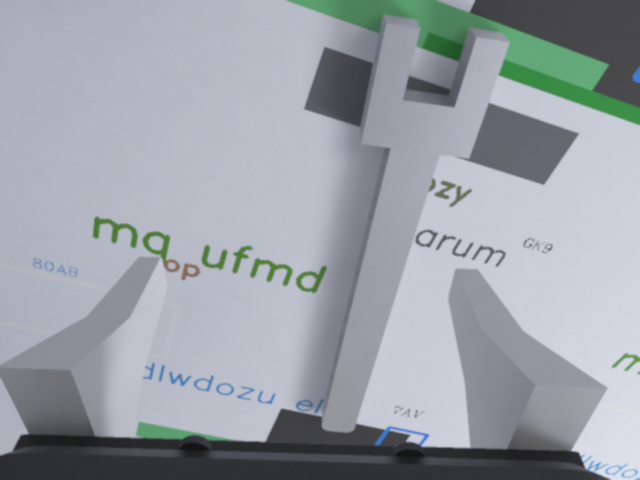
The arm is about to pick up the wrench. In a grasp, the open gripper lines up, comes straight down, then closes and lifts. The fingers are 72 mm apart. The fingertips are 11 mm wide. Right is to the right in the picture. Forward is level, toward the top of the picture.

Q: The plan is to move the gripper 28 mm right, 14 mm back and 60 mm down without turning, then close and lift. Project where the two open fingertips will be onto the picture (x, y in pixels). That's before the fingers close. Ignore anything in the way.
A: (291, 192) and (493, 200)

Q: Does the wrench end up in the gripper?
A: Yes
